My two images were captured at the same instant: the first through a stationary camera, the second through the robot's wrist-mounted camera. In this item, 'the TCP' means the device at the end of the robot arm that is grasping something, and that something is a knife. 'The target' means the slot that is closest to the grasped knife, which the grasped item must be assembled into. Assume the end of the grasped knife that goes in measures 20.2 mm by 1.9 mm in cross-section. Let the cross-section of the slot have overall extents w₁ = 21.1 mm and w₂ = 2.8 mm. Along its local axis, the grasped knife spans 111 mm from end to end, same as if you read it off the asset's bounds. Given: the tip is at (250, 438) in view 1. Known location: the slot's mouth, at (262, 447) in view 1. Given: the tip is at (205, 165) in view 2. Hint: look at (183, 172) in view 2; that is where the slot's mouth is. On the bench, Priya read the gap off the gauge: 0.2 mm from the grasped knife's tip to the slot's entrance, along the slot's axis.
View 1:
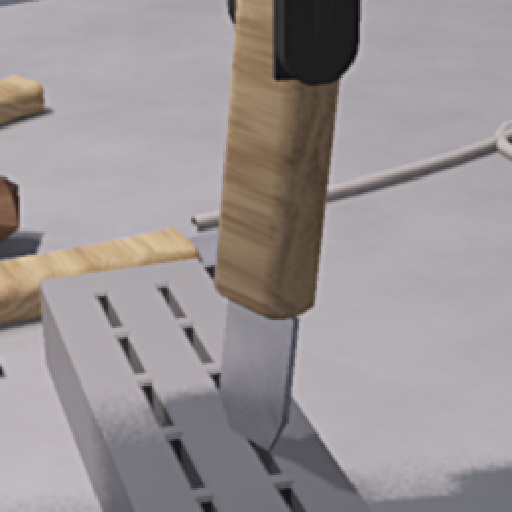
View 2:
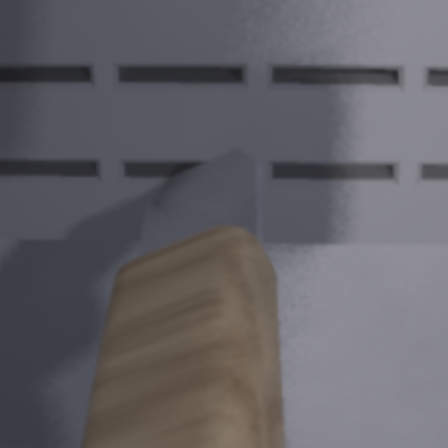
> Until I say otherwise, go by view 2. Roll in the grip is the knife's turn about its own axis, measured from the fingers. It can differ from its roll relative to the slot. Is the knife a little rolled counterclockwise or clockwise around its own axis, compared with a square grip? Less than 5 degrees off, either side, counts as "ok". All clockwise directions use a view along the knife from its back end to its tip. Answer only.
Counterclockwise

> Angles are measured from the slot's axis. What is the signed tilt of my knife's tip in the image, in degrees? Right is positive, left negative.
-4°

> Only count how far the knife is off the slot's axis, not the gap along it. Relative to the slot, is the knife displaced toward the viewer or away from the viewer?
Toward the viewer

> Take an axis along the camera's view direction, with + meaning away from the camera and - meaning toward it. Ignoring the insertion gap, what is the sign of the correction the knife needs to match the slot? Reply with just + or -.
+

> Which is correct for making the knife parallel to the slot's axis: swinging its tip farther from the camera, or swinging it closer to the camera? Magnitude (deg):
5 degrees farther

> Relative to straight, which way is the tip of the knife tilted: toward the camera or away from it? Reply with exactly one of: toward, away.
toward

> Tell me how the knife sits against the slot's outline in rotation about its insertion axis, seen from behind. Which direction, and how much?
Counterclockwise, 25 degrees

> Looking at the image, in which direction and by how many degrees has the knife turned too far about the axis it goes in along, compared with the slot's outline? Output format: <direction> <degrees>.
counterclockwise 25
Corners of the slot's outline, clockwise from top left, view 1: (241, 424), (253, 422), (283, 471), (271, 473)
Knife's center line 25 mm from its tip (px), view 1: (259, 335)
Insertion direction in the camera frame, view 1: [0.05, 0.87, 0.48]
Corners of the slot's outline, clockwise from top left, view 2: (122, 164), (243, 165), (243, 180), (123, 179)
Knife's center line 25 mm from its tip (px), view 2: (197, 245)
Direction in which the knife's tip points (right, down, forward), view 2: [-0.09, -0.46, 0.88]
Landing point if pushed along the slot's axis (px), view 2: (205, 164)
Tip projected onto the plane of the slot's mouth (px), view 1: (250, 439)
